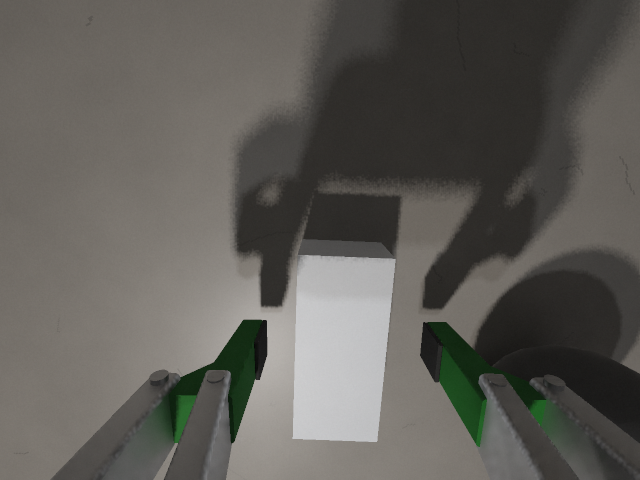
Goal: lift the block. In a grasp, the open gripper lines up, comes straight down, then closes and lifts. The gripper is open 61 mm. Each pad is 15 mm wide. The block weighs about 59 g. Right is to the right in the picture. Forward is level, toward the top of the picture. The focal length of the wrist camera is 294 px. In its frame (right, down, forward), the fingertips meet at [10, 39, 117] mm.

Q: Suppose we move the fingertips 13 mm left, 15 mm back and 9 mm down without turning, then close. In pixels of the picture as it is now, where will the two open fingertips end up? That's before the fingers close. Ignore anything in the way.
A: [243, 355] and [382, 357]

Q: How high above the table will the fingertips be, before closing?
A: 8 mm

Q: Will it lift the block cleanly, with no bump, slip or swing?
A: Yes.

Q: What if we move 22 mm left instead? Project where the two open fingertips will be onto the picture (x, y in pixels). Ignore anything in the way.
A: [213, 336] and [366, 338]
